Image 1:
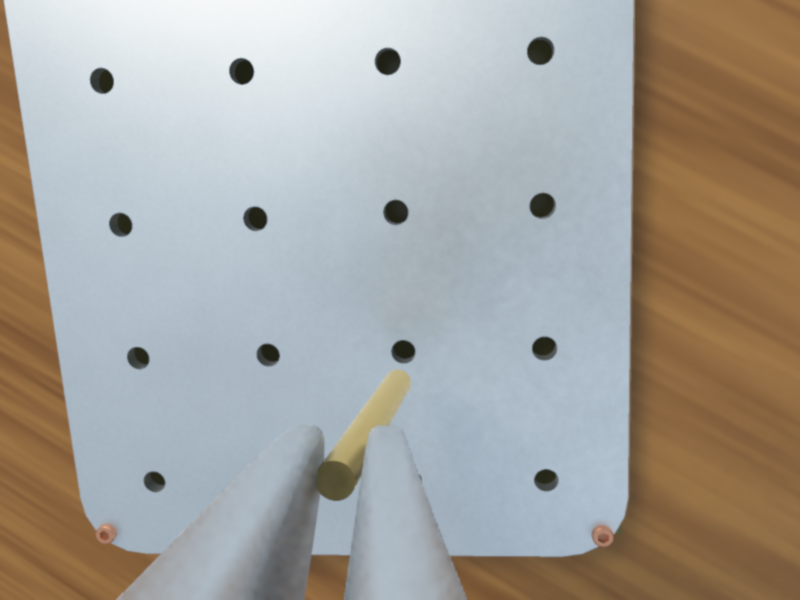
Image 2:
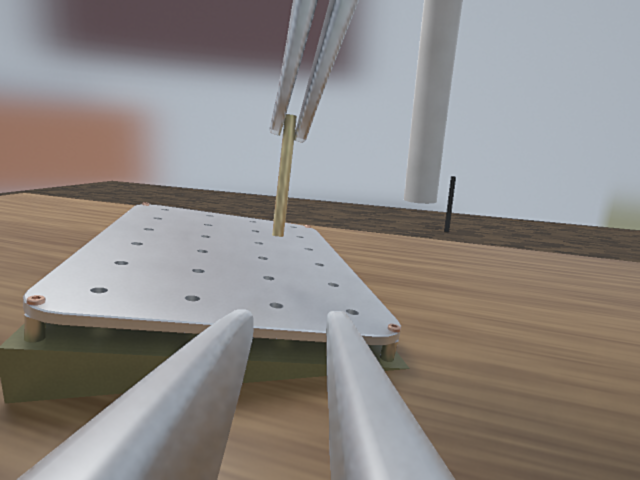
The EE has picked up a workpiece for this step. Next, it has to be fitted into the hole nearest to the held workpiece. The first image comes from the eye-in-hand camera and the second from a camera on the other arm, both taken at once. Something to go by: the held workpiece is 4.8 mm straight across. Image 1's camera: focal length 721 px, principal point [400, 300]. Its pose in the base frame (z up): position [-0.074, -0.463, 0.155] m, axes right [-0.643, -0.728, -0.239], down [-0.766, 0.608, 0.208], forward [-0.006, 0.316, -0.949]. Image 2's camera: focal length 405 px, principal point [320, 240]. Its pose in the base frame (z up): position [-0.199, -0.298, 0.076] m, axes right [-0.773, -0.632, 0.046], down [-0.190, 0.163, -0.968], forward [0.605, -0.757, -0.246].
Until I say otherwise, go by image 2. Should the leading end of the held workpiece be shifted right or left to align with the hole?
left
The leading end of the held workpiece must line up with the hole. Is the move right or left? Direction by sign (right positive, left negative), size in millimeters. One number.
-0.9
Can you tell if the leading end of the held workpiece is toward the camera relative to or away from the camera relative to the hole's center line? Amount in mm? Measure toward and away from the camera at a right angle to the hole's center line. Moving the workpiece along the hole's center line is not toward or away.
0.3 mm toward
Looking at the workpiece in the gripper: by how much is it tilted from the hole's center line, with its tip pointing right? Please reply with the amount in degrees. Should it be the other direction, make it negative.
3.2
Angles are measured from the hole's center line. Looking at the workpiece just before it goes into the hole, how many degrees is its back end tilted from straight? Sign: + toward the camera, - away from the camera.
-4.5°
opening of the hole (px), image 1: [403, 351]
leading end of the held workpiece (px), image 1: [398, 382]
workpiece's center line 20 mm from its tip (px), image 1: [378, 413]
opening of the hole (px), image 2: [268, 278]
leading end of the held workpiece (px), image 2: [277, 235]
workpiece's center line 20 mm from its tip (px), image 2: [283, 186]
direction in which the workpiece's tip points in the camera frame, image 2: [-0.12, 0.98, 0.14]
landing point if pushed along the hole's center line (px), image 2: [270, 278]
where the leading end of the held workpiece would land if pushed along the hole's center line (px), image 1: [407, 353]
